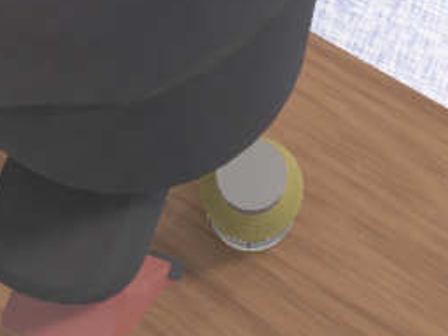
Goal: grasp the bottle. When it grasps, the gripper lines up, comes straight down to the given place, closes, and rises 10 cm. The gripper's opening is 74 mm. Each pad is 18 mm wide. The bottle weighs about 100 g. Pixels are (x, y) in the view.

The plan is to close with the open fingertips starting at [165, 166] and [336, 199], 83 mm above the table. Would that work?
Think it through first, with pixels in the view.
Way in: clear.
The fingers overlap it by 24 mm from their tips.
Width at the pads: 34 mm
Once gripped, the pads press on it about 30° from head-on.
Weight: about 100 g
Center of mass: [251, 196], 0 mm horizontally from the middle of where it's gripped
The pads can hold that.
Answer: Yes
